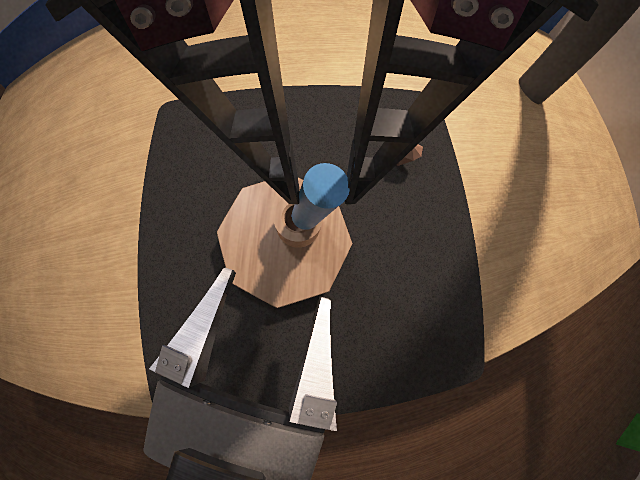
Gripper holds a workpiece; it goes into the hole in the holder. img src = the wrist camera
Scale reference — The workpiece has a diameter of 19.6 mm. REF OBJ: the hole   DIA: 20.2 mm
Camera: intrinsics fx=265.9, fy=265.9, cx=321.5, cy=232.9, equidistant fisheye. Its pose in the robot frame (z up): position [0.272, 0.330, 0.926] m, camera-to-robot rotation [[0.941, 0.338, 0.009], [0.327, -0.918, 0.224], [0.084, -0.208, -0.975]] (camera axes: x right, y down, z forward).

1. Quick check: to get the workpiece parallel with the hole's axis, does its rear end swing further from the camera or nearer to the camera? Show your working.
Lower end at (305, 215)
50 mm back along its center line: (316, 200)
If it were straight, that would be at (308, 189)
The difference has a component of 9.8 px nearer to the camera
At about 1.82 px/mm, that's 9.8 / 1.82 = 5.4 mm
Its rear end leans asin(5.4 / 50) = 6° that way, so its lower end points further from the camera
=> further
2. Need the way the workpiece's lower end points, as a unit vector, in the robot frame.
[-0.12, 0.07, -0.99]
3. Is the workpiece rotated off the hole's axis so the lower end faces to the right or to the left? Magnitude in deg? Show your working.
Lower end at (305, 215)
50 mm back along its center line: (316, 200)
If it were straight, that would be at (308, 189)
The difference has a component of 8.8 px to the right
At about 1.94 px/mm, that's 8.8 / 1.94 = 4.5 mm
Its rear end leans asin(4.5 / 50) = 5° that way, so its lower end points to the left
=> left, 5°
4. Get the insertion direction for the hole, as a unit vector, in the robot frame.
[0.00, 0.00, -1.00]
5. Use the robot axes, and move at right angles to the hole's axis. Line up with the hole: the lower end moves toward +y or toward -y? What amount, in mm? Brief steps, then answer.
Move to the right ≈ -5.3 mm, along [0.95, 0.31, 0.00]
Move further from the camera ≈ 0.1 mm, along [-0.31, 0.95, 0.00]
y: -5.3 × 0.31 + 0.1 × 0.95 = -1.5 mm
=> -y, 1.5 mm
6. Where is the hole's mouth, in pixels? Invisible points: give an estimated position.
(298, 216)
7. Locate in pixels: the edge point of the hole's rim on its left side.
(284, 216)
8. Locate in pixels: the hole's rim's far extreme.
(298, 203)
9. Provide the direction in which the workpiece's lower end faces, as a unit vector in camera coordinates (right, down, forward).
[-0.17, 0.10, 0.98]
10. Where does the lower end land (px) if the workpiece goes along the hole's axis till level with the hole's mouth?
(305, 217)
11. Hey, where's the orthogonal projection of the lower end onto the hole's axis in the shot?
(298, 215)
